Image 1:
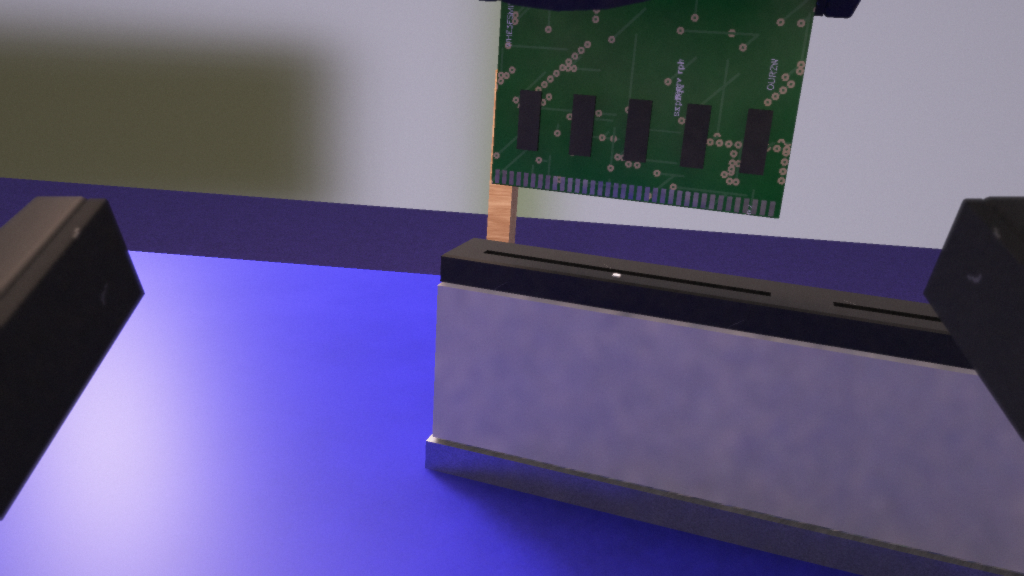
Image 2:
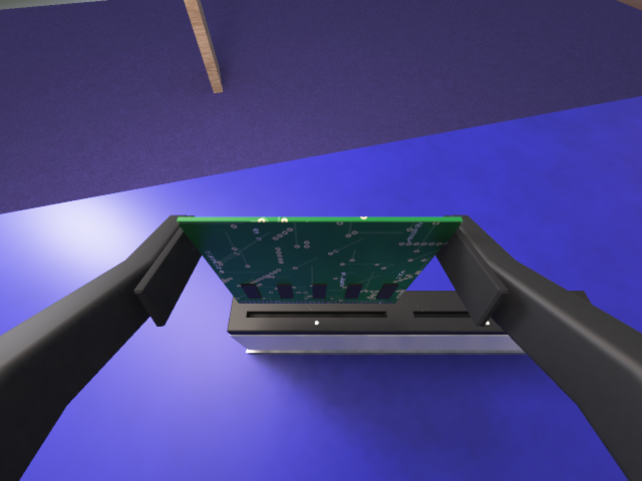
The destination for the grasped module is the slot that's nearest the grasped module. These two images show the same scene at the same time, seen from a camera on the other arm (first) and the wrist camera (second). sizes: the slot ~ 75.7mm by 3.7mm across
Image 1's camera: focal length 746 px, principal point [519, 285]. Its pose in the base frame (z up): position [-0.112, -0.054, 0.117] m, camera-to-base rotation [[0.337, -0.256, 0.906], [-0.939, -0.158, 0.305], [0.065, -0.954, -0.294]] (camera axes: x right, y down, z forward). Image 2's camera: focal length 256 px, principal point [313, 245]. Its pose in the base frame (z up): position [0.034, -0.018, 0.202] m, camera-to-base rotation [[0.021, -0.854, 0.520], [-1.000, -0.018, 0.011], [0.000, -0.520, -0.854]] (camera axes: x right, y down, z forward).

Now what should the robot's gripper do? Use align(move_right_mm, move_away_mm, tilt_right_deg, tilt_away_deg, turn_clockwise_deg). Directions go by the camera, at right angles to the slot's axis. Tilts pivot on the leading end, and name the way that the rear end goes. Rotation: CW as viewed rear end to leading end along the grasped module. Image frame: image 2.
align(0.1, -0.2, 0, 0, 0)
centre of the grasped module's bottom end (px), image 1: [627, 199]
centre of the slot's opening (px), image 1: [620, 271]
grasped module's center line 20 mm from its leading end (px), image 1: [636, 119]
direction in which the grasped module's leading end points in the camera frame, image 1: [-0.07, 0.95, 0.29]
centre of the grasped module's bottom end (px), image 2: [316, 302]
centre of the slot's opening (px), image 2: [316, 314]
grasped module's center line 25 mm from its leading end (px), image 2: [317, 281]
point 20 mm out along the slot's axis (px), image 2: [317, 302]
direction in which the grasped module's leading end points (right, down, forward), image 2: [0.00, 0.52, 0.85]
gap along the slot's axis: 19.0 mm
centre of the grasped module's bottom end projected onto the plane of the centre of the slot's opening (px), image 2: [316, 313]
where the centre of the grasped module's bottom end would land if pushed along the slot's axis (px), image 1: [619, 271]
